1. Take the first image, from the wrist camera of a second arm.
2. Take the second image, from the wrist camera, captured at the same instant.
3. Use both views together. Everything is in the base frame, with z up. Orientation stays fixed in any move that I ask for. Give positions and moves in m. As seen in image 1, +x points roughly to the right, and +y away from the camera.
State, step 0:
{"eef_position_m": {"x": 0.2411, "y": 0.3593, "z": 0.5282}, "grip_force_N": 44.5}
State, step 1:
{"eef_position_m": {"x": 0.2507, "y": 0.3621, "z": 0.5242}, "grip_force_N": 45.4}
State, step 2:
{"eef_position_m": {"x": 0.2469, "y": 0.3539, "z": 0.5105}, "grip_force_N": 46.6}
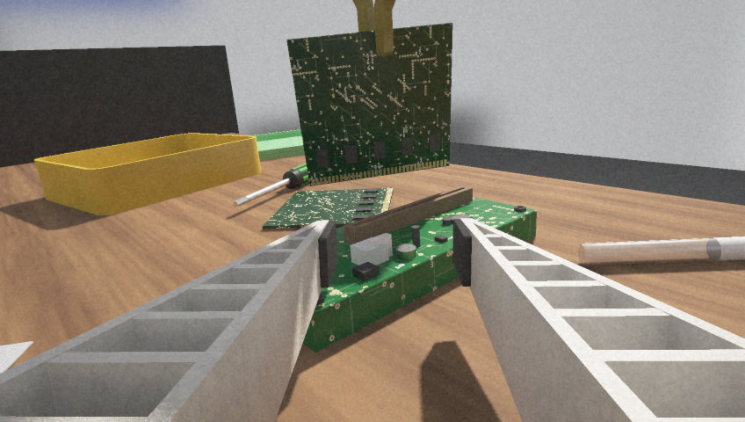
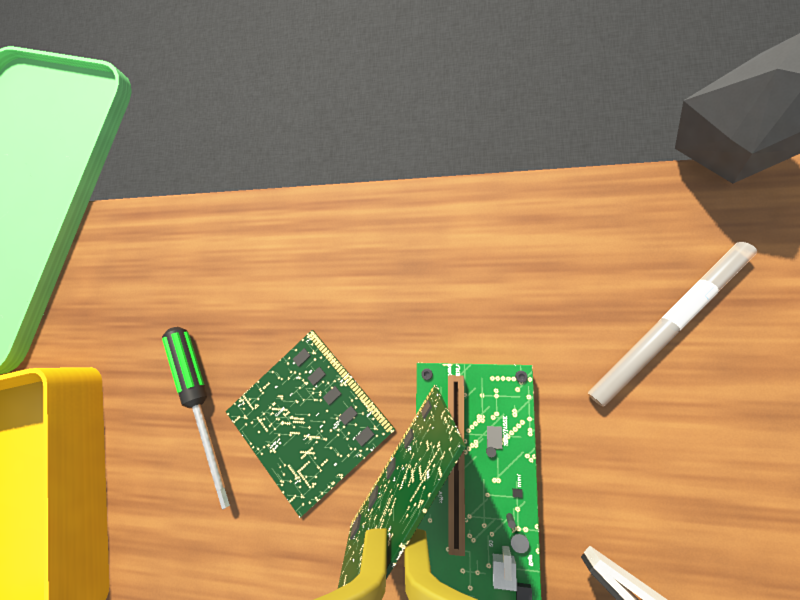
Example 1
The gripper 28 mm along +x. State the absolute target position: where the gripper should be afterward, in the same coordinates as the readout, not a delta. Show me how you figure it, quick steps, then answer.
Now at {"x": 0.2469, "y": 0.3539, "z": 0.5105}
Move by {"x": 0.0280, "y": 0.0000, "z": 0.0000}
x: 0.2469 + 0.0280 = 0.2749
y: 0.3539 + 0.0000 = 0.3539
z: 0.5105 + 0.0000 = 0.5105
So: {"x": 0.2749, "y": 0.3539, "z": 0.5105}
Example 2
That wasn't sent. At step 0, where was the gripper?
{"x": 0.2411, "y": 0.3593, "z": 0.5282}
